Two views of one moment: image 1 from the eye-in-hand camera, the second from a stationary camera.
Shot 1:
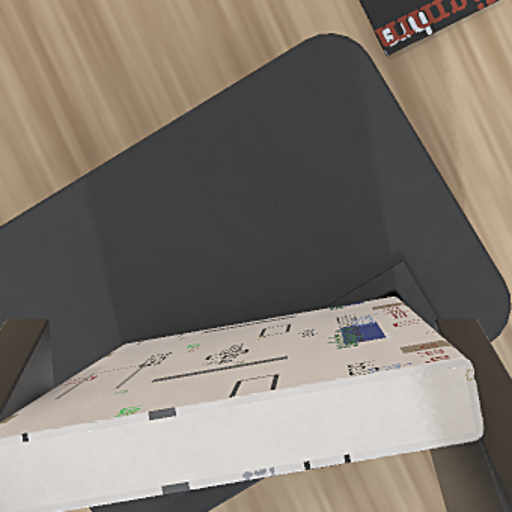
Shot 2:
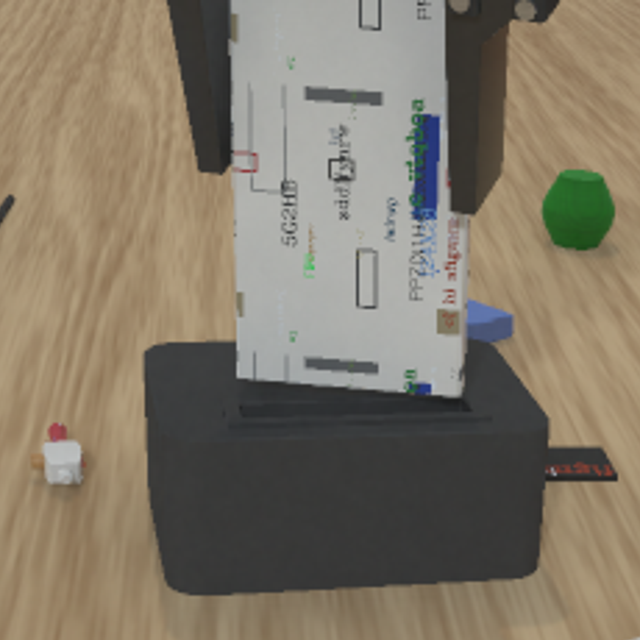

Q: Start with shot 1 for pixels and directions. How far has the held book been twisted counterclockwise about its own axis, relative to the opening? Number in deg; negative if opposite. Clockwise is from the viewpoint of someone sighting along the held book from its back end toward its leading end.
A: -21
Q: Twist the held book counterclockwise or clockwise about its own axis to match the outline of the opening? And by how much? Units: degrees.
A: Counterclockwise, 21 degrees
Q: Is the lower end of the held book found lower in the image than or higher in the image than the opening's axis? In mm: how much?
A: Higher, 9 mm
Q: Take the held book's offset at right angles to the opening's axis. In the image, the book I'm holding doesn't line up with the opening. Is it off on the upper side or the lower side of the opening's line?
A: upper
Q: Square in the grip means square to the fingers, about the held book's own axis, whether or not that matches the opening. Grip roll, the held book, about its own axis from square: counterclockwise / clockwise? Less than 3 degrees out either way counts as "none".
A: Counterclockwise
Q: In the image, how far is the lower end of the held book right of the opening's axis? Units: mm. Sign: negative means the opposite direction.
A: -5
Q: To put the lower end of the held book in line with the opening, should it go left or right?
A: Right
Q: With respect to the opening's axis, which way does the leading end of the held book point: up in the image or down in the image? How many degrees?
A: Down, 2 degrees
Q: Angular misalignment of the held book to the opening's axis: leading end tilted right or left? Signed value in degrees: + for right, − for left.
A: 1
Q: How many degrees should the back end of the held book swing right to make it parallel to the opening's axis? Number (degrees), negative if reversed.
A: 1
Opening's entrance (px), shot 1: (286, 381)
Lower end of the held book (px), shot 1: (262, 342)
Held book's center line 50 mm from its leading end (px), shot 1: (247, 377)
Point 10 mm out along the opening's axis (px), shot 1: (286, 390)
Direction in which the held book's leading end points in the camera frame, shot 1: [0.04, -0.01, 1.00]
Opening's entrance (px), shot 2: (356, 407)
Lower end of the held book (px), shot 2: (351, 382)
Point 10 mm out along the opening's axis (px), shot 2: (357, 370)
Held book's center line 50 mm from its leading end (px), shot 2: (352, 189)
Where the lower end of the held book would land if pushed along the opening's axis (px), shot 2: (350, 393)
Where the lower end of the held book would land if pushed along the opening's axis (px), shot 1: (263, 340)
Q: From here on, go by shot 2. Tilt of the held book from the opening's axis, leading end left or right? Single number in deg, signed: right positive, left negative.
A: 1
